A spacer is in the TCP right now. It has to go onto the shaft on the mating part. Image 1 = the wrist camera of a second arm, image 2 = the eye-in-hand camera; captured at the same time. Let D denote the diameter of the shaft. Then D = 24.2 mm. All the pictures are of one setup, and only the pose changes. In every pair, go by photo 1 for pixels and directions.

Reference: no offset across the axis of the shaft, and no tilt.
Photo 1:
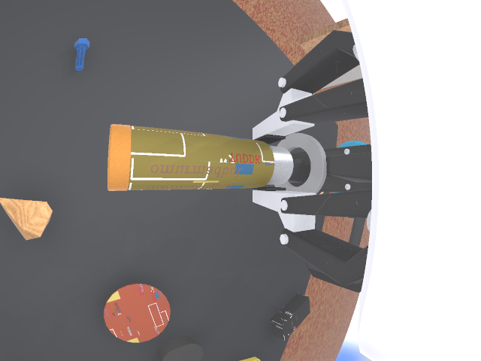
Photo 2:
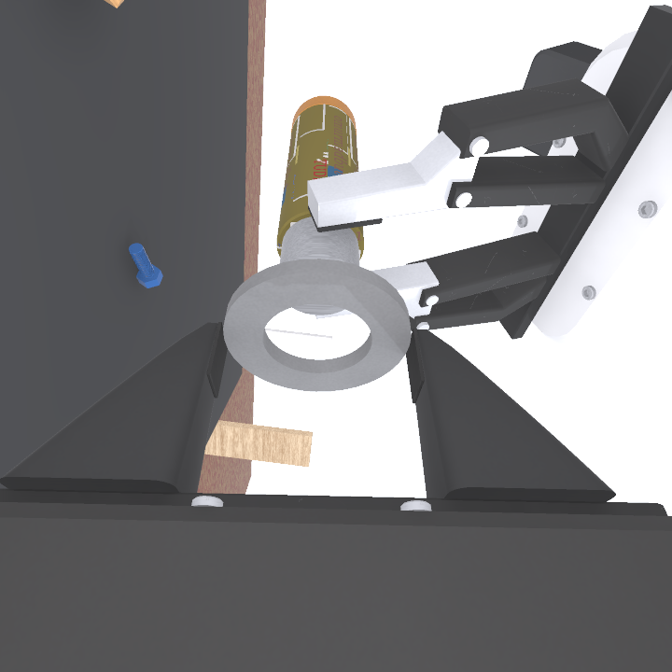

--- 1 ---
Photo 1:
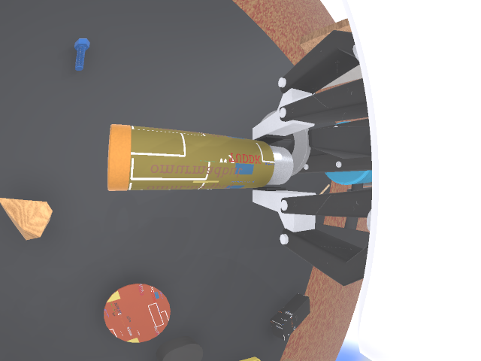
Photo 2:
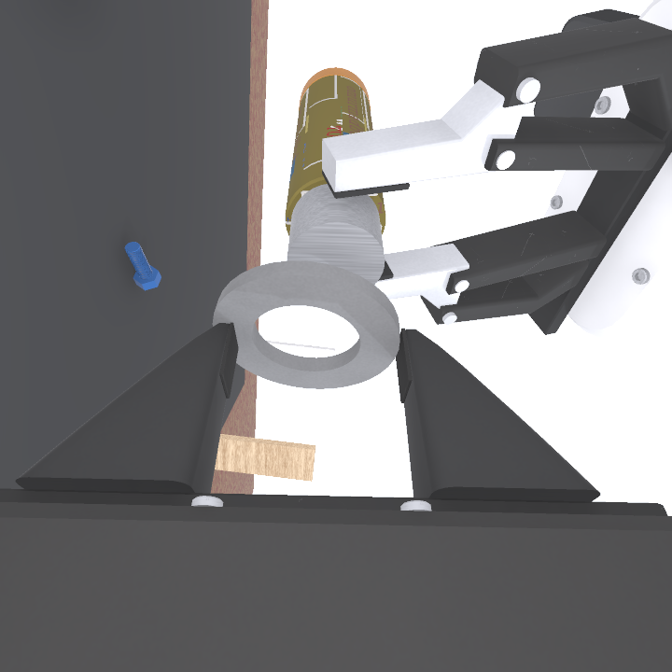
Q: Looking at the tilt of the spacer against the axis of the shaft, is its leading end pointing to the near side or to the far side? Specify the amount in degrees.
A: Near side, 5°

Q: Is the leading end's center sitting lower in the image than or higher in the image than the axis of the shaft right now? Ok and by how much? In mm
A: Higher, 14.8 mm

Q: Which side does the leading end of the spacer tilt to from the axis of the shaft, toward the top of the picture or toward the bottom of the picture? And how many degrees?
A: Down, 3°

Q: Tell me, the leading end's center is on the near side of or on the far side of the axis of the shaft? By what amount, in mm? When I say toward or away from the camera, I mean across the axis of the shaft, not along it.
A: Far side, 9.6 mm
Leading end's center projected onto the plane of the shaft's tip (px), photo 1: [271, 142]
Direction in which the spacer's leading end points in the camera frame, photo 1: [-0.76, 0.07, -0.65]

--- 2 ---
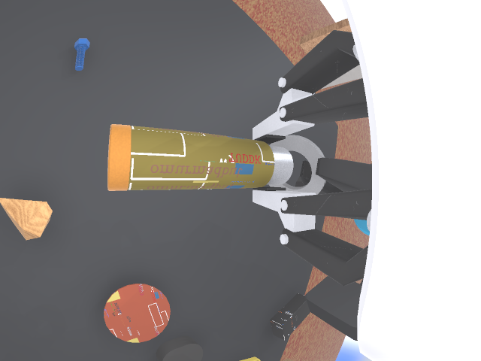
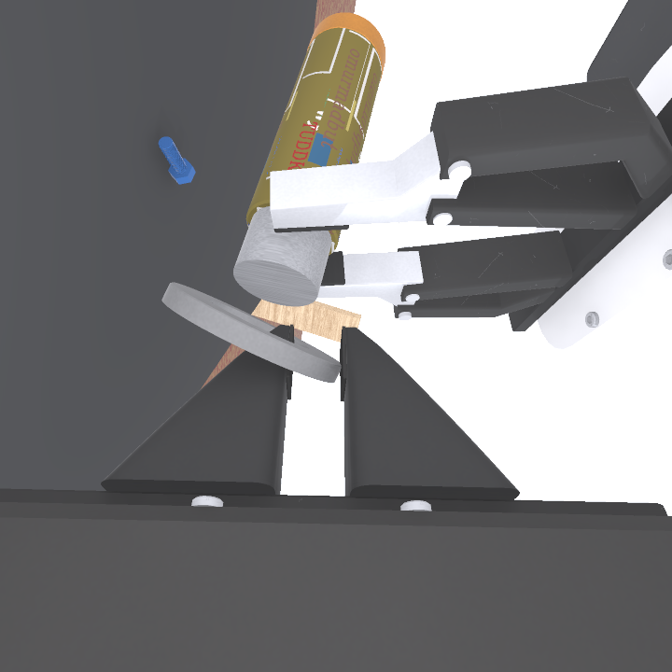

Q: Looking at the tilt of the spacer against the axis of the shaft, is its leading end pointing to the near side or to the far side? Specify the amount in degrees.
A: Near side, 18°

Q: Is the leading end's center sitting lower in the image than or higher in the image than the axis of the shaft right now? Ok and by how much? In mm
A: Lower, 2.7 mm

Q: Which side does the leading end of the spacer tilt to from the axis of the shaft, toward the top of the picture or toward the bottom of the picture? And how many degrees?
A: Down, 20°
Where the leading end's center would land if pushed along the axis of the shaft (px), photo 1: [279, 169]
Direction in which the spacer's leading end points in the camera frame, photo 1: [-0.58, 0.36, -0.74]
